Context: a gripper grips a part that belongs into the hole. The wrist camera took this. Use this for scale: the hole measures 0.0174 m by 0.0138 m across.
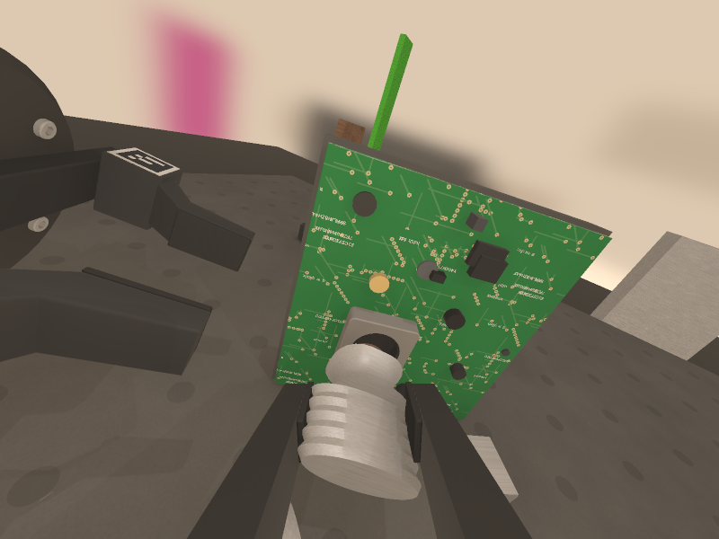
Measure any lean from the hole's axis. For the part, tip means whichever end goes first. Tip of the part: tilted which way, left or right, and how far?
2° to the right
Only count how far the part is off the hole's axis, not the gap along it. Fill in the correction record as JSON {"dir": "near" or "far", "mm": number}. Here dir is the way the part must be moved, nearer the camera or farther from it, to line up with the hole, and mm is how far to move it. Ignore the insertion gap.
{"dir": "near", "mm": 1}
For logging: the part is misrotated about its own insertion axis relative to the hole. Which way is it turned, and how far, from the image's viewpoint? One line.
clockwise 13 degrees
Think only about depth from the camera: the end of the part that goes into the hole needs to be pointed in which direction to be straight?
Toward the camera
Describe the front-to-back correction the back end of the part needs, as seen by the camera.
Leaning away from the camera
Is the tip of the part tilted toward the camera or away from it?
away
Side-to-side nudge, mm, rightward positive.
4 mm
